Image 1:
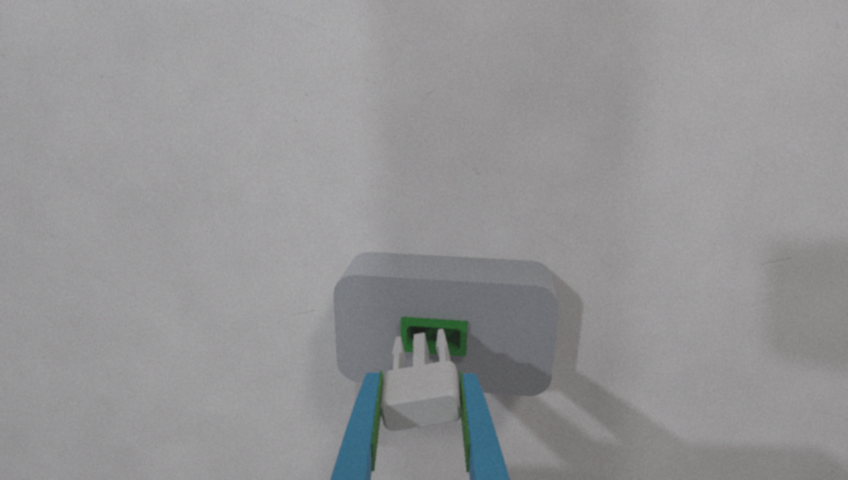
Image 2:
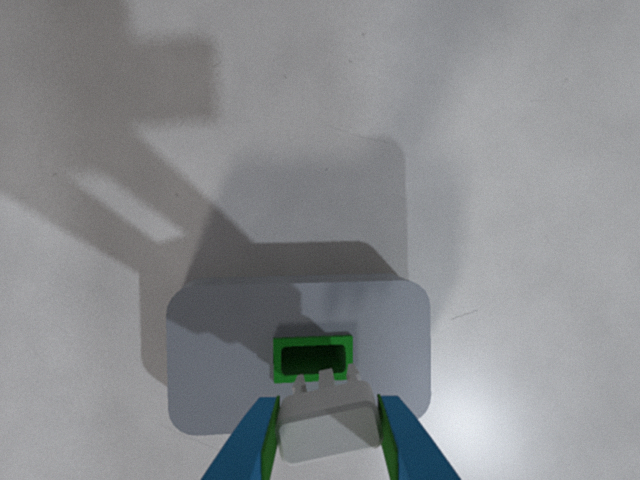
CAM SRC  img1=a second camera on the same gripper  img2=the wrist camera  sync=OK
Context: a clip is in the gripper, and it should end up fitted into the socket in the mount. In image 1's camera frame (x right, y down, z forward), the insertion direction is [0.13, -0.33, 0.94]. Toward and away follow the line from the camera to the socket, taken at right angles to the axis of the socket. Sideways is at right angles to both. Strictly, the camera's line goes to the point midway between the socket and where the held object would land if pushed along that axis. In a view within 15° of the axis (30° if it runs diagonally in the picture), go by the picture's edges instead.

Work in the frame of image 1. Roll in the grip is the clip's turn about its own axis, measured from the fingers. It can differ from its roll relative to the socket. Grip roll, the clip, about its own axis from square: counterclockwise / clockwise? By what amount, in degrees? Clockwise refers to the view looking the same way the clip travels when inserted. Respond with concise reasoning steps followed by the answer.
Across its tip, its midline runs from x=397, y=346 to x=445, y=338
Square in the fingers, that would run from x=397, y=342 to x=445, y=342
So it's rolled about 12° counterclockwise
Answer: Counterclockwise, 12°

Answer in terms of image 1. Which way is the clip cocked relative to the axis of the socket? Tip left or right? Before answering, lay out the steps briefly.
Tip at x=421, y=342
30 mm back along its center line: x=420, y=395
If it were straight, that would be at x=407, y=394
The difference has a component of 13.0 px right
At about 3.44 px/mm, that's 13.0 / 3.44 = 3.8 mm
Its tail end leans asin(3.8 / 30) = 7° that way, so its tip points left
Answer: Left

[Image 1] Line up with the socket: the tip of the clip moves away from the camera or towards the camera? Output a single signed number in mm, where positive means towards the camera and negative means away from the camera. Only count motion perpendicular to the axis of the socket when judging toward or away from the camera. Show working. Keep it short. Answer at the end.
Image 1: tip at x=421, y=342, socket at x=433, y=338
Image 2: tip at x=328, y=382, socket at x=313, y=359
Let g be the gap along the axis, d the offset away from image 1's camera, and s the offset to the right in image 1
s ≈ -3.7 mm
In image 1 it looks 2.3 mm out along the axis: 0.5 g + 0.87 d + 0.02 s = 2.3
In image 2 it looks 7.3 mm out along the axis: 0.27 g - 0.82 d - 0.51 s = 7.3
Solving: g = 10.3 mm, d = -3.2 mm
Answer: -3.2

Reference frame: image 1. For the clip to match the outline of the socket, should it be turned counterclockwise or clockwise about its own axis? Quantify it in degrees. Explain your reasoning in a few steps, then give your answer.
Across its tip, its midline runs from x=397, y=346 to x=445, y=338
Matched to the socket, that would run from x=397, y=342 to x=445, y=342
So it's rolled about 12° counterclockwise
Answer: Clockwise, 12°
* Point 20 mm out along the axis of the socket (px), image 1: x=426, y=368
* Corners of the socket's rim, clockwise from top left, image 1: x=406, y=325, x=460, y=329, x=460, y=350, x=406, y=346
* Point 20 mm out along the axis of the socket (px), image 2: x=321, y=379
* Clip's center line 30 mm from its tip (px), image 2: x=328, y=421
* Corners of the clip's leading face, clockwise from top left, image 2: x=296, y=375, x=354, y=363, x=359, y=389, x=302, y=401
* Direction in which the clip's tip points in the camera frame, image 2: [0.01, -0.01, 1.00]
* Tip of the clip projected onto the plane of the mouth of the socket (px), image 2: x=323, y=372
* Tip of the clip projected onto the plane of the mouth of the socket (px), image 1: x=425, y=328
